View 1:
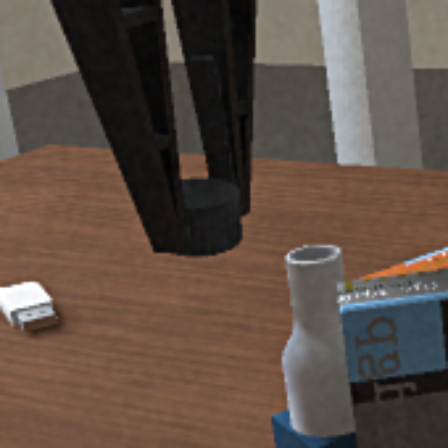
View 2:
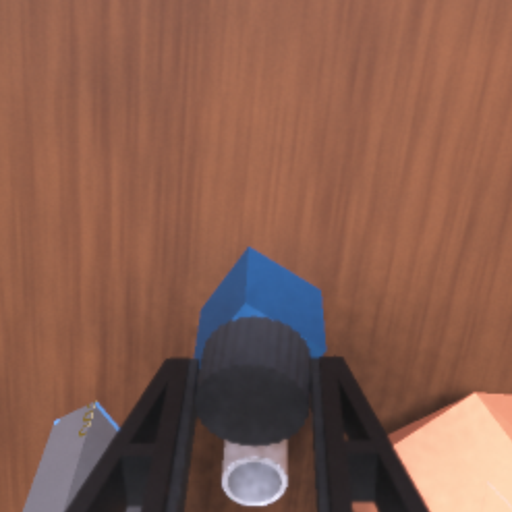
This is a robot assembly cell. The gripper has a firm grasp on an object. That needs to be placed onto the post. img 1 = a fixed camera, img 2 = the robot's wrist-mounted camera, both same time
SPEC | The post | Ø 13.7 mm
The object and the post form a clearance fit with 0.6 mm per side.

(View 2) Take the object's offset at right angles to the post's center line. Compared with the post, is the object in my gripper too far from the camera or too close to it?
It's too close to the camera.

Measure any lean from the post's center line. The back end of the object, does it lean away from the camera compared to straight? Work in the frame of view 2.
Yes

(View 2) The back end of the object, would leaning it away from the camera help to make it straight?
No

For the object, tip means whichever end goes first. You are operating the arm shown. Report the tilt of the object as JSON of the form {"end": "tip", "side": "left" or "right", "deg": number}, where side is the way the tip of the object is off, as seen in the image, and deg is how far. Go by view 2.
{"end": "tip", "side": "right", "deg": 3}

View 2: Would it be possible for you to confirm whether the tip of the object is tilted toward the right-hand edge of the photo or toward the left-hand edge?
It is tilted toward the right-hand edge.

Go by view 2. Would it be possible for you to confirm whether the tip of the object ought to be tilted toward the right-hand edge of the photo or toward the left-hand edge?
It ought to be tilted toward the left-hand edge.
